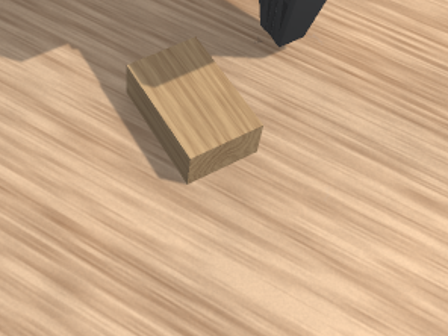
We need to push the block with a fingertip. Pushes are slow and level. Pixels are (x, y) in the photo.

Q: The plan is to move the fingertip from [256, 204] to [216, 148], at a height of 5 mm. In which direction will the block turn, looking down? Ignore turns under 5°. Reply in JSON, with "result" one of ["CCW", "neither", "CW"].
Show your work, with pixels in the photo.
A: In the photo, it goes mostly up.
The center of mass is at [191, 108].
The push's line passes through the center of mass.
Pushing up, through the center of mass, slides it with almost no turn.
Answer: {"result": "neither"}
